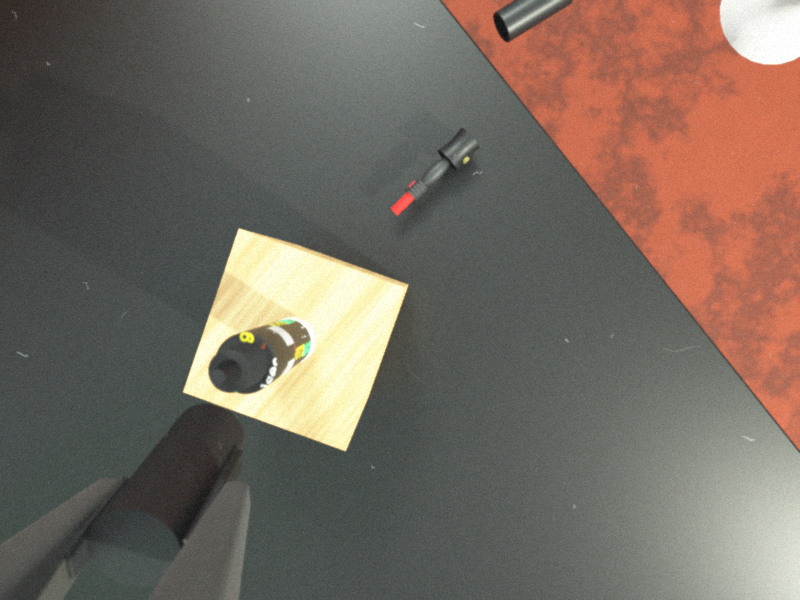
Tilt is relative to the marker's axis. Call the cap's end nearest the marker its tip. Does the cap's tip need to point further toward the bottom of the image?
Yes
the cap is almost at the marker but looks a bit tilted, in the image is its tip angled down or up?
its tip is angled up.
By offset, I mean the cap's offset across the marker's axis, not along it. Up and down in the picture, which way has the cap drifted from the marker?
Down
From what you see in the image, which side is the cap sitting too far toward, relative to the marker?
The left
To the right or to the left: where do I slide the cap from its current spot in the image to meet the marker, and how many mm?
To the right, 1 mm
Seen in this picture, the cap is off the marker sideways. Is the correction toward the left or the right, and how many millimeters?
Toward the right, 1 mm
